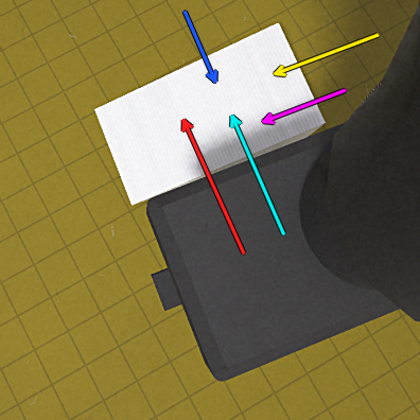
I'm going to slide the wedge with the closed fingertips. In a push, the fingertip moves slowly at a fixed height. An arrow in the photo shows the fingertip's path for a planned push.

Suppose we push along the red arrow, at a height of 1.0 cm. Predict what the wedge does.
It slides, and turns clockwise by about 30° (seen from above).
